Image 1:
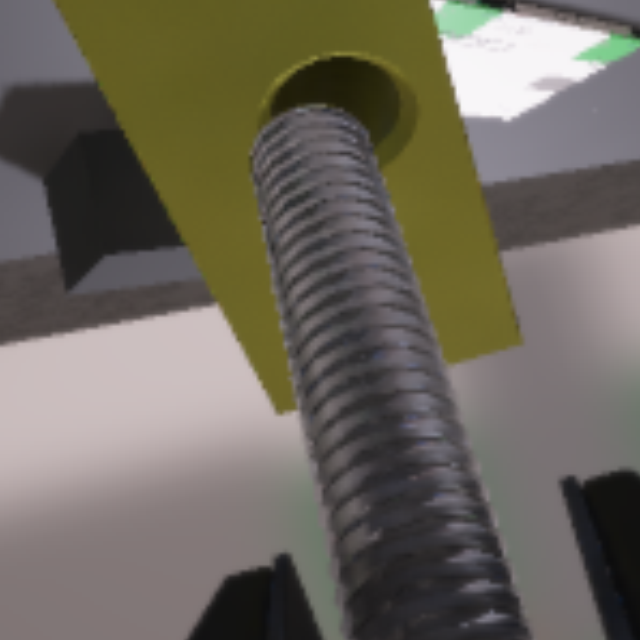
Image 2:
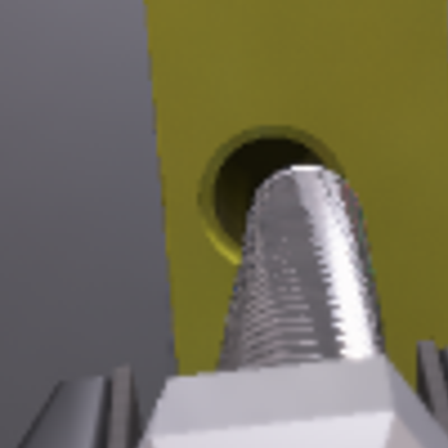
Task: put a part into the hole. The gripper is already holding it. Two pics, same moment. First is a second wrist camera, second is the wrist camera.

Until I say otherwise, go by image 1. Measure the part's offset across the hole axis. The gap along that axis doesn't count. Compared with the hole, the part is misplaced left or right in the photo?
Left
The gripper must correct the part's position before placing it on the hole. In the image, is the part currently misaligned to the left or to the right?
To the left
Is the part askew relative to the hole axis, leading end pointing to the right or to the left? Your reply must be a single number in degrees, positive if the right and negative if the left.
-3
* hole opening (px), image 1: [337, 120]
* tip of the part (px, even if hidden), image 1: [309, 152]
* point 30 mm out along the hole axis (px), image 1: [373, 283]
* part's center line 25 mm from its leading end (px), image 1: [345, 288]
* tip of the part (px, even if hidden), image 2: [306, 220]
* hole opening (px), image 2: [273, 199]
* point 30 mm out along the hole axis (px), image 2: [278, 256]
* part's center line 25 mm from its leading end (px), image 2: [305, 275]
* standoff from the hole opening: 6.6 mm
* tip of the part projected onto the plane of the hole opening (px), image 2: [304, 209]
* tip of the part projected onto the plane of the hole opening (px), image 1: [303, 120]
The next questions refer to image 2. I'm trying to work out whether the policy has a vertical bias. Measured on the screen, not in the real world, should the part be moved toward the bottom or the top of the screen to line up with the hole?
Top
